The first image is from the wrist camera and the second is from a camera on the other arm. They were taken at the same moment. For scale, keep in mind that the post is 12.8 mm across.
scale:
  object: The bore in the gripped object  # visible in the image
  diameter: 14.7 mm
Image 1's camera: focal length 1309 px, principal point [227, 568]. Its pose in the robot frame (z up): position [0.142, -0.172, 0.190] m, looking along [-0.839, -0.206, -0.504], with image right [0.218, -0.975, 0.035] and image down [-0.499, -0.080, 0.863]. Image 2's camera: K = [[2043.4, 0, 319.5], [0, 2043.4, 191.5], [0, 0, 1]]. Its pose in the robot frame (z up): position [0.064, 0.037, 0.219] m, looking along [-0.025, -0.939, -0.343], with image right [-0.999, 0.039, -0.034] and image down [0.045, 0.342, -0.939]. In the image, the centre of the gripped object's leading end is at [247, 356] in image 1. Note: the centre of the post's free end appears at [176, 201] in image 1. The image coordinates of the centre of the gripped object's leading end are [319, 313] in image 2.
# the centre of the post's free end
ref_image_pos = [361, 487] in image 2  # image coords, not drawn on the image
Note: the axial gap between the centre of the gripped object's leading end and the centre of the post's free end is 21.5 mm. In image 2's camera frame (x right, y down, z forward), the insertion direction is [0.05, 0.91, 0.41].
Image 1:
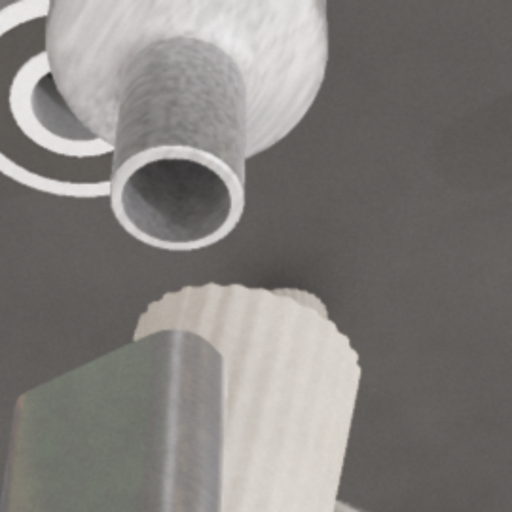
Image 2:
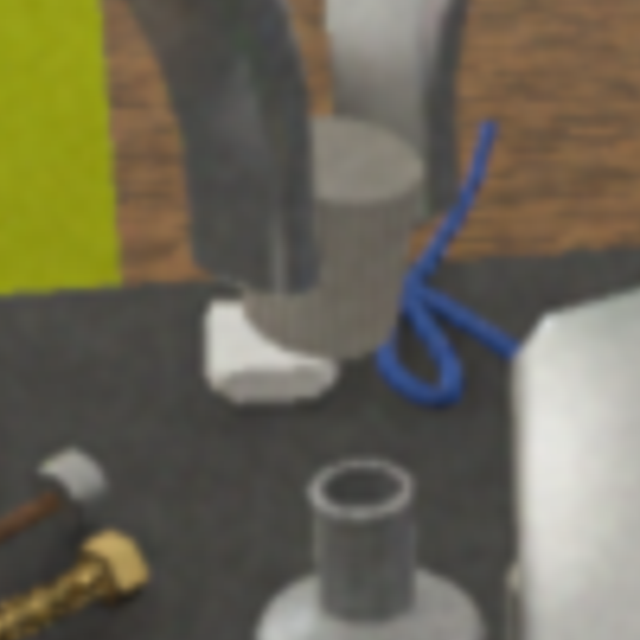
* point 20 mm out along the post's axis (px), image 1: [165, 361]
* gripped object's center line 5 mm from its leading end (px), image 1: [235, 406]
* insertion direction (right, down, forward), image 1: [0.03, -0.84, 0.54]
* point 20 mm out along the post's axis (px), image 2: [354, 346]
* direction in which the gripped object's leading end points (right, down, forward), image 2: [-0.11, 0.84, 0.53]
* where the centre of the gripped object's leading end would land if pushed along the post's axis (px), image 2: [328, 462]
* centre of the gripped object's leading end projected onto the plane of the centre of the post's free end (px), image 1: [251, 183]
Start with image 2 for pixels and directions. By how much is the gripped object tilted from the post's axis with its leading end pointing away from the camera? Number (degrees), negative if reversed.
9
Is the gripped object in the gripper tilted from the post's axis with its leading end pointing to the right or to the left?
left
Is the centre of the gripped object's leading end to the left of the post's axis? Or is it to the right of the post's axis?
left
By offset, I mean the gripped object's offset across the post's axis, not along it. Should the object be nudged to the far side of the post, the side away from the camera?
No
